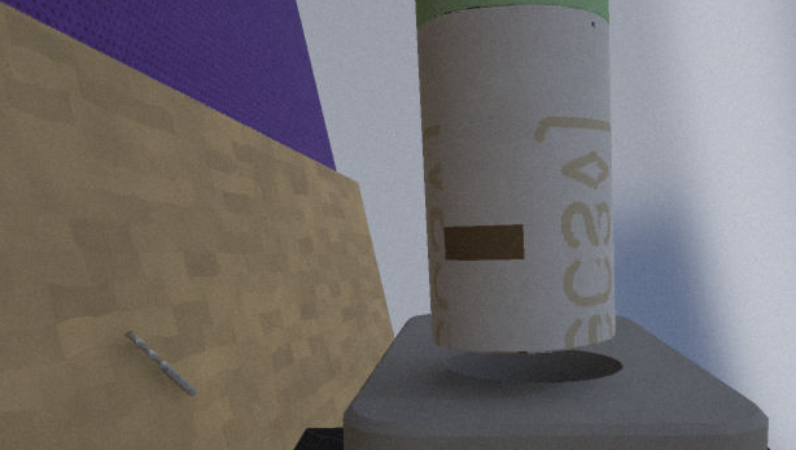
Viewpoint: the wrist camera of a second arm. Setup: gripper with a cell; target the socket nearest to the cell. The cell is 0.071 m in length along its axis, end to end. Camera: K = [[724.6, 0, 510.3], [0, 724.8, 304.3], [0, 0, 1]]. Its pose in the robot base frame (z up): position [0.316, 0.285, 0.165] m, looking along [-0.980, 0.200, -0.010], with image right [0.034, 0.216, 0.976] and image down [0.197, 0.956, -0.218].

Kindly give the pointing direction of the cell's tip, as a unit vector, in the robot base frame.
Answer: [0.08, 0.98, -0.18]
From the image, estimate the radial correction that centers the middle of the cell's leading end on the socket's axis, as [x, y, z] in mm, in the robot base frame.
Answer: [-8.6, 1.1, 1.6]
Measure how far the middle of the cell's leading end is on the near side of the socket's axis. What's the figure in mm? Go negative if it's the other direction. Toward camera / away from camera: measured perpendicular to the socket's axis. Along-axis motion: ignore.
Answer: 8.7
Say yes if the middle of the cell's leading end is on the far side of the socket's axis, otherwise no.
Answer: no
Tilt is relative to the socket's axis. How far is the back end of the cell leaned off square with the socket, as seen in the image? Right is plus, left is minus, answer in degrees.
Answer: -3°
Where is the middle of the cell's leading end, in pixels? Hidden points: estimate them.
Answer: (523, 338)
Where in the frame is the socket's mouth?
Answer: (533, 362)
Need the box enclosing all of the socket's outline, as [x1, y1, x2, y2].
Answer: [446, 347, 622, 382]
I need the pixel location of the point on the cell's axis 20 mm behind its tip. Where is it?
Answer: (517, 162)
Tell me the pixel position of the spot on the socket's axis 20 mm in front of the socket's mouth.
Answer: (535, 205)
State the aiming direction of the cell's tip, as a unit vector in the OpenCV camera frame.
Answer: [0.04, 0.99, 0.12]
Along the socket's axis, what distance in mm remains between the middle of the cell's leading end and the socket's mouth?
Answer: 4.6 mm
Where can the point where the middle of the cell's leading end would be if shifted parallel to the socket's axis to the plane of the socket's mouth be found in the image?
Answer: (523, 377)
